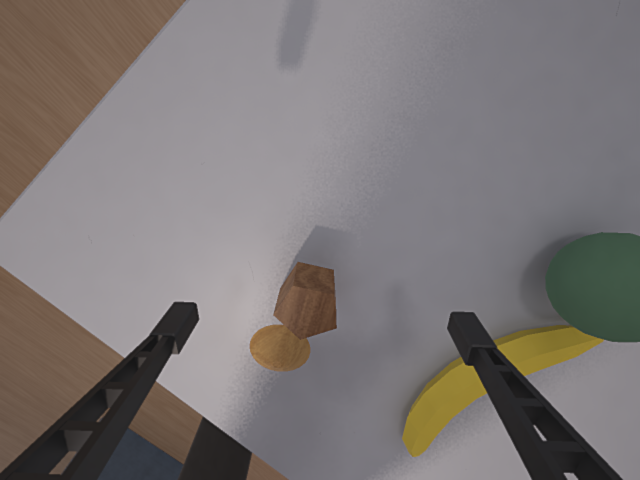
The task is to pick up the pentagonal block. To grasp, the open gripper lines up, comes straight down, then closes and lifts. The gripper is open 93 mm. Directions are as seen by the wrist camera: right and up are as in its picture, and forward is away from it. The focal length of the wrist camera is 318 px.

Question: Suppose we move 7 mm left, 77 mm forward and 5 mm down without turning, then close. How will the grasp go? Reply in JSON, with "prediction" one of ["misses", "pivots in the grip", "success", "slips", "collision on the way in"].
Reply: {"prediction": "success"}

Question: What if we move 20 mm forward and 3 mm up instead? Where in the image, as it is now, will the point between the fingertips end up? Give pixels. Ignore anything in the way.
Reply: [322, 298]

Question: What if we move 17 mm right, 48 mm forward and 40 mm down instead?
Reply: [354, 370]

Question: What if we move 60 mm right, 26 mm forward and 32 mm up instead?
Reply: [454, 231]

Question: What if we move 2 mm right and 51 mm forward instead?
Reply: [326, 293]

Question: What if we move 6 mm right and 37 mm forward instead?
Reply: [333, 297]

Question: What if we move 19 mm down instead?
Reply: [322, 368]
